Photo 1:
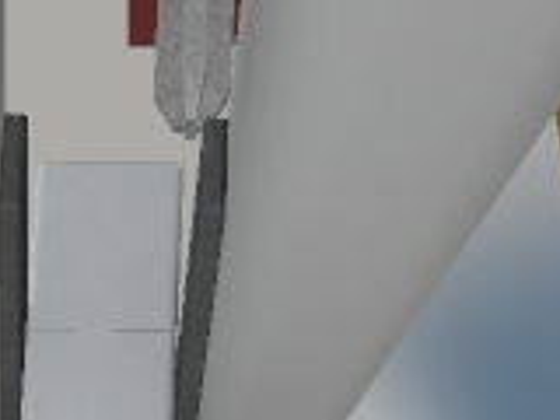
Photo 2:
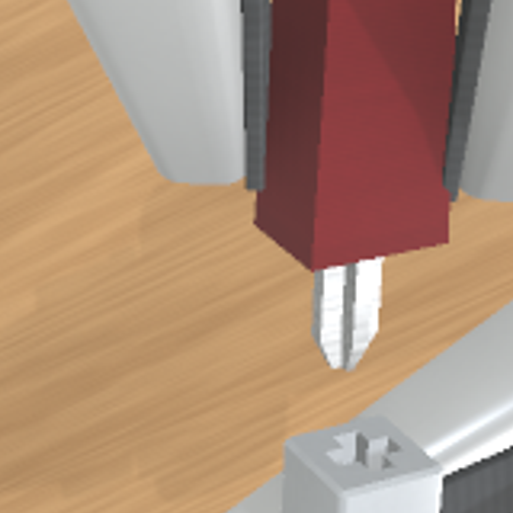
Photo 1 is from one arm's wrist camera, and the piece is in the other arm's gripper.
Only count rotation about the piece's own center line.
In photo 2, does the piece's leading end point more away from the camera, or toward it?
away
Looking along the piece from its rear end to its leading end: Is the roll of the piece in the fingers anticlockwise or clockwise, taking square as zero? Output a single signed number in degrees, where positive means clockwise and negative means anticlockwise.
-31
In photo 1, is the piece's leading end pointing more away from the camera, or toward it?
toward
